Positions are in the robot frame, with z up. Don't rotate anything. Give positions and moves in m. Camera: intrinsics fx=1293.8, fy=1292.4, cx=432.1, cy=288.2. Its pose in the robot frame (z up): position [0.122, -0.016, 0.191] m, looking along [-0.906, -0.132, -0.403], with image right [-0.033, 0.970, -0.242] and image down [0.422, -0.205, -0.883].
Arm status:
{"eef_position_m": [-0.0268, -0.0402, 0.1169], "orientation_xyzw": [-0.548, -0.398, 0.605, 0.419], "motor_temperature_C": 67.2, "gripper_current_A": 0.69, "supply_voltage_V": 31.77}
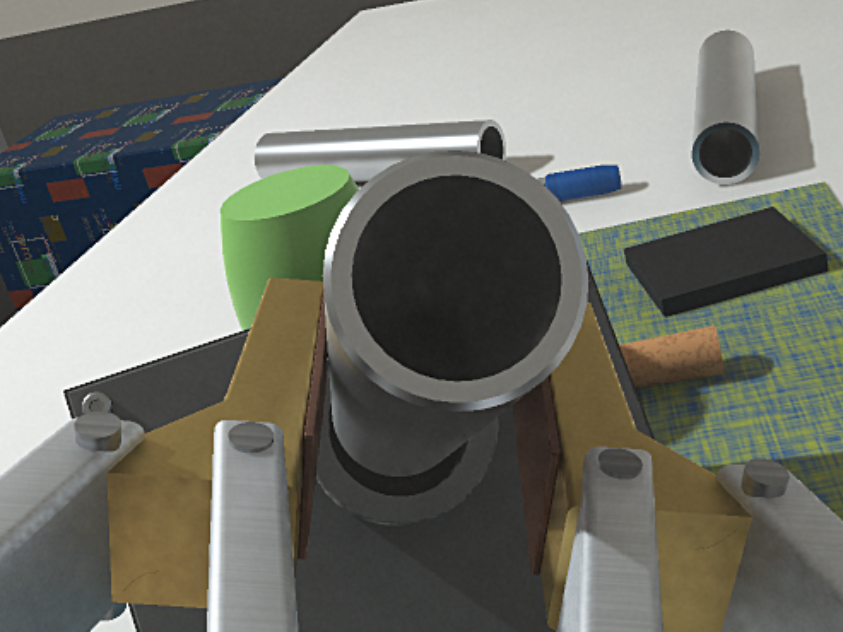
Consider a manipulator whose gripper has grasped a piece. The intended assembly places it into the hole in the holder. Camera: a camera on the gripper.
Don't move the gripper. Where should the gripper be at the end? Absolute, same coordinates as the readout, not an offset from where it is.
[-0.0268, -0.0402, 0.1169]
